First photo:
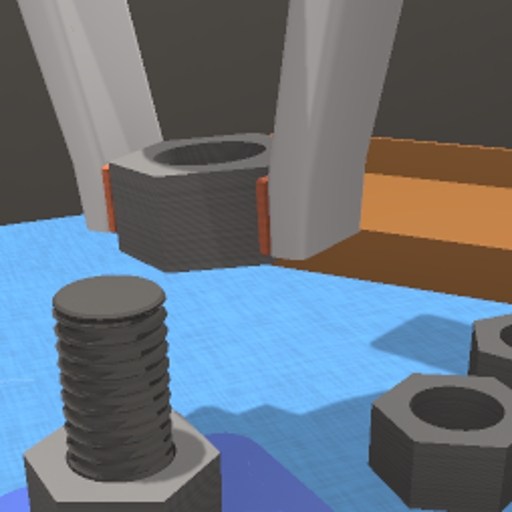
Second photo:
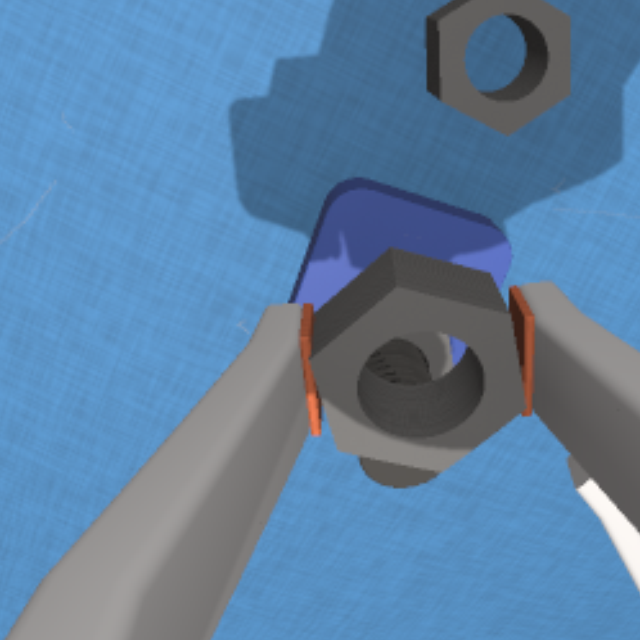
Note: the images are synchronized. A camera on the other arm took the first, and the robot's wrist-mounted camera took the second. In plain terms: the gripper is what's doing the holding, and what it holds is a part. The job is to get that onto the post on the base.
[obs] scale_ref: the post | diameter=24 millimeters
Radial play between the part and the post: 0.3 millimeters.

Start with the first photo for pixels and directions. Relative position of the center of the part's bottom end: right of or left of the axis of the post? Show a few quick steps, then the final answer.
Leading end at (217, 243), post at (108, 293)
Gap along the axis ≈ 1.7 mm
Pushed straight on, it lands at (217, 250)
Its miss has a component of 110.6 px right
Scale that way ≈ 4.63 px/mm
Offset = 110.6 / 4.63 = 23.9 mm
So: Right

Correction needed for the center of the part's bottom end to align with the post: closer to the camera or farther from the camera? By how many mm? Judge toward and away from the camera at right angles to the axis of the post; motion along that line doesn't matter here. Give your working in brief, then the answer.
The first photo: leading end at (217, 243), post at (108, 293)
The second photo: leading end at (412, 337), post at (407, 454)
Let g be the gap along the axis, d the offset away from the first photo's camera, and s the offset to the right in the first photo
s ≈ 23.9 mm
In the first photo it looks 9.5 mm out along the axis: 0.93 g + 0.37 d - 0.02 s = 9.5
In the second photo it looks -24.3 mm out along the axis: 0.62 g - 0.66 d - 0.43 s = -24.3
Solving: g = 1.7 mm, d = 22.8 mm
So: Closer, 22.8 mm

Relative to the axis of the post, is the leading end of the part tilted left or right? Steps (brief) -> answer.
Leading end at (217, 243)
20 mm back along its center line: (209, 154)
If it were straight, that would be at (214, 155)
The difference has a component of 5.1 px left
At about 4.6 px/mm, that's 5.1 / 4.6 = 1.1 mm
Its tail end leans asin(1.1 / 20) = 3° that way, so its leading end points right
So: Right

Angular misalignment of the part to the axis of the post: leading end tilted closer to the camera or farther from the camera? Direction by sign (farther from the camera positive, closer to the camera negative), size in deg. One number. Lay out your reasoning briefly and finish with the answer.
If it were straight, the part would be seen about 71° from end-on
It's seen about 74° from end-on
Its tail end leans 74 - 71 = 3° farther from the camera, so its leading end points closer to the camera
So: -3
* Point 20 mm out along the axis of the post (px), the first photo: (100, 198)
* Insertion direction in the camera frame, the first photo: [0.03, 0.89, 0.45]
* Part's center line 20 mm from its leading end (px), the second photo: (421, 386)
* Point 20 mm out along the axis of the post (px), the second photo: (420, 507)
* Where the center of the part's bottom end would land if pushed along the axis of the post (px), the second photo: (411, 334)
